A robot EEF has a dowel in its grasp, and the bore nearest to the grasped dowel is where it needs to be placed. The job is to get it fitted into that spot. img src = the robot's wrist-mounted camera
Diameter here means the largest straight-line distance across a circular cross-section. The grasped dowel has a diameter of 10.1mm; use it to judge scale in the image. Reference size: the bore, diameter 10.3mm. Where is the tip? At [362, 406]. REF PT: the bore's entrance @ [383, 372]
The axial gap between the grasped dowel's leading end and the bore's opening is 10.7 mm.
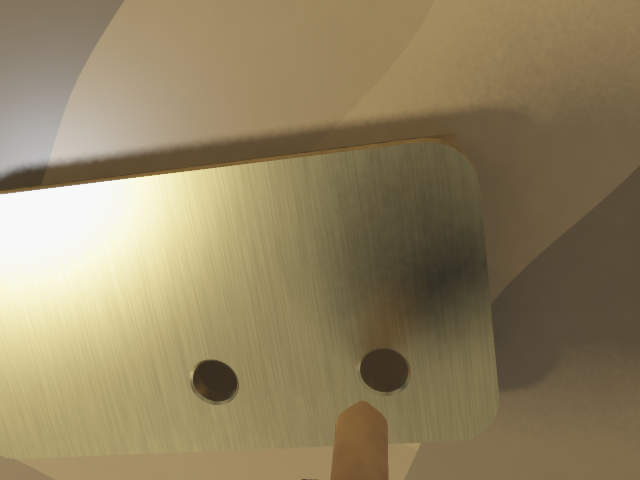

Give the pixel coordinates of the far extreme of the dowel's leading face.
[361, 412]

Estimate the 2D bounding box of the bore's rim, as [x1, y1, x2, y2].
[359, 350, 408, 393]

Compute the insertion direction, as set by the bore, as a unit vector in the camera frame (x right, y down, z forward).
[0.16, -0.31, 0.94]

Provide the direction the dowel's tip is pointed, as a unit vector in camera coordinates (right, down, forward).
[0.08, -0.42, 0.90]

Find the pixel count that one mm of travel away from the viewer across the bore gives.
4.2

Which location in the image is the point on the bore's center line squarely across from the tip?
[379, 398]

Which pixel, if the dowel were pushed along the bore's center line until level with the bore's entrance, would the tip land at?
[367, 380]

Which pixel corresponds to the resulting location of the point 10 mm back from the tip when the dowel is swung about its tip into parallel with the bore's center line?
[357, 435]

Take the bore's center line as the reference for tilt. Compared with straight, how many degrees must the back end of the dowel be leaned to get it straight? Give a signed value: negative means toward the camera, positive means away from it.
-6°

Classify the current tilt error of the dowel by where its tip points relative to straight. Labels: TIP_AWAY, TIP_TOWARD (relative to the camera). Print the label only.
TIP_TOWARD

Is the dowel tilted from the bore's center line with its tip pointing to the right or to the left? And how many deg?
Left, 5°

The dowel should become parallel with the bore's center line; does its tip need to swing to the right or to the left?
Right

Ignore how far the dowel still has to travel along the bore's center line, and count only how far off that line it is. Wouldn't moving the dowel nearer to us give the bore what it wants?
Yes

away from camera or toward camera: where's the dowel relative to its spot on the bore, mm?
away from camera, 2.6 mm

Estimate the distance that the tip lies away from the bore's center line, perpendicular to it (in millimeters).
4.1 mm
